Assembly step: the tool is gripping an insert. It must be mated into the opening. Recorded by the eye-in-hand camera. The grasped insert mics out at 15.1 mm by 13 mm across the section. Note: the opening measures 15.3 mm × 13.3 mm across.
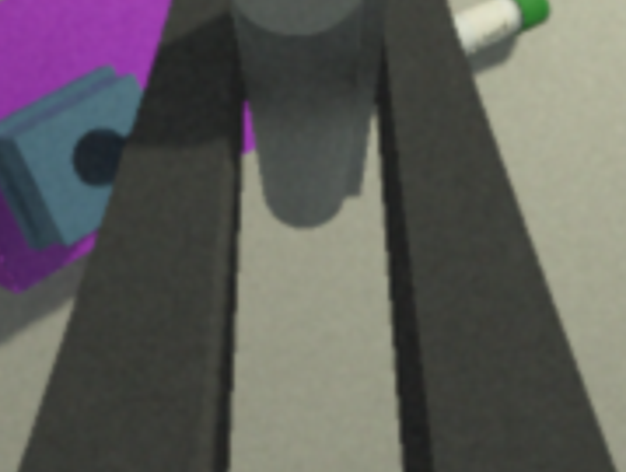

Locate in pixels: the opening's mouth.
[101, 157]
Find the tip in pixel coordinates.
[304, 186]
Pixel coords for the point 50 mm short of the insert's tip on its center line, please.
[300, 76]
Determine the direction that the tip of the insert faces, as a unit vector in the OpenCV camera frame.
[0.00, 0.43, 0.90]
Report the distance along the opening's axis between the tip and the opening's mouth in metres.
0.090 m
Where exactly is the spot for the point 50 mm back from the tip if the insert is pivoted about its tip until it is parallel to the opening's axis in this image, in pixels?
[511, 208]
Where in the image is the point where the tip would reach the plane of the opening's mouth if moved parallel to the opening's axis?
[107, 166]
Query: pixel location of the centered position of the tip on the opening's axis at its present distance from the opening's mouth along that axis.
[296, 174]
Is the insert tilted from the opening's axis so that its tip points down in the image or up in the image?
Down
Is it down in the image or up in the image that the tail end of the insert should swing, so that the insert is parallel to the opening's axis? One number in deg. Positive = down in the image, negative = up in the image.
14.5
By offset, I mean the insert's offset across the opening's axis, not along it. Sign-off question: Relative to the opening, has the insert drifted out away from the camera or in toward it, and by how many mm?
Out away from the camera, 2 mm
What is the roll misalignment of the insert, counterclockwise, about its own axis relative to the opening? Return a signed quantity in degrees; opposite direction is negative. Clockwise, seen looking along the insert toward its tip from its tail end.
-32.0
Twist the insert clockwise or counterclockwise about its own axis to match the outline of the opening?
Counterclockwise
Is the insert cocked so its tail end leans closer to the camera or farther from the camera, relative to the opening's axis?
Closer
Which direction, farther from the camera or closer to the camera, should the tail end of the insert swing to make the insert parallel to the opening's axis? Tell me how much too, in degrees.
Farther, 30.9 deg
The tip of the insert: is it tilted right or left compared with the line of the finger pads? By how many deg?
0.0 deg
